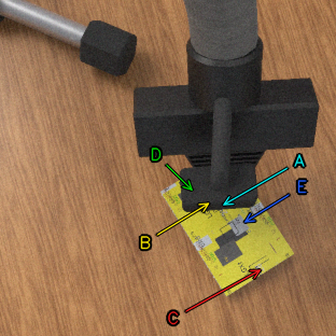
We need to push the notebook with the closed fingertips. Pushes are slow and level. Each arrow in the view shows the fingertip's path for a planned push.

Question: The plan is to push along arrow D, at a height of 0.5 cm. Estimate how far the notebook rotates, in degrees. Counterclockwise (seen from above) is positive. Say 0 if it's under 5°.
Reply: 0
